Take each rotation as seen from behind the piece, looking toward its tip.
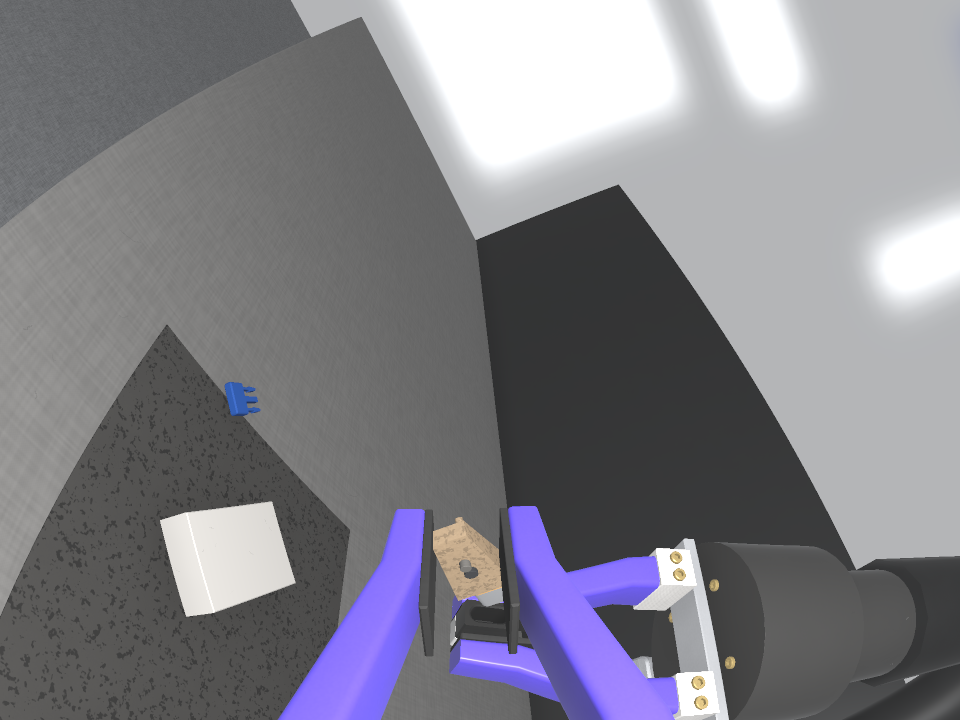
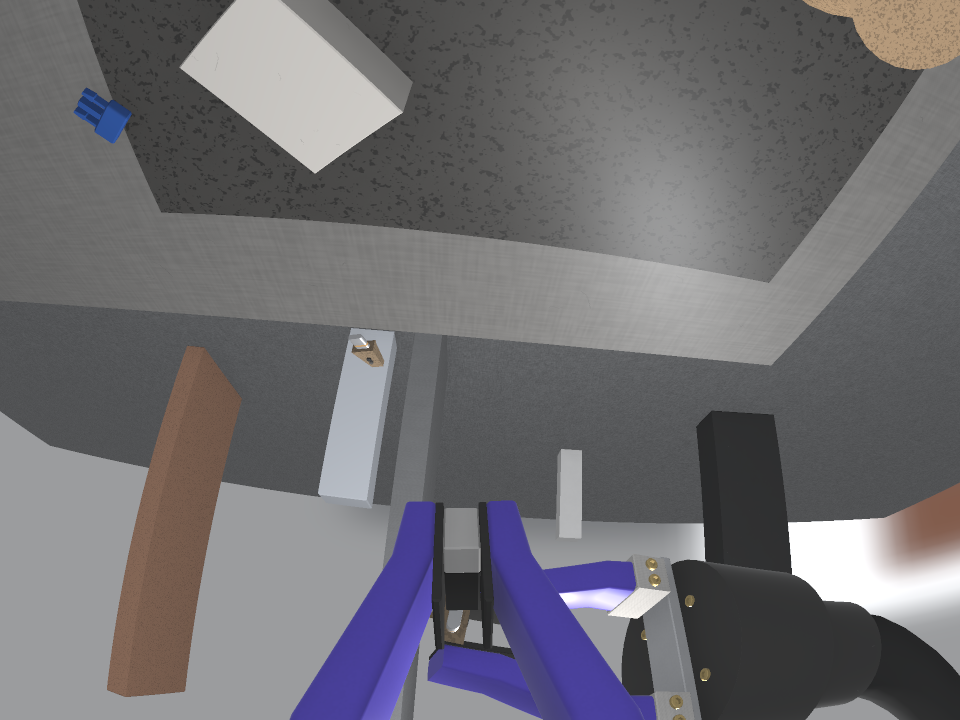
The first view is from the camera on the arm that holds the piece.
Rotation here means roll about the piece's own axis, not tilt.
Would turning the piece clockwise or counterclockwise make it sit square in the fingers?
Clockwise

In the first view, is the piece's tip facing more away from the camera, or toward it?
Away

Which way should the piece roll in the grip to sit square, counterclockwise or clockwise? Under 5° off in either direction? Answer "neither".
Clockwise
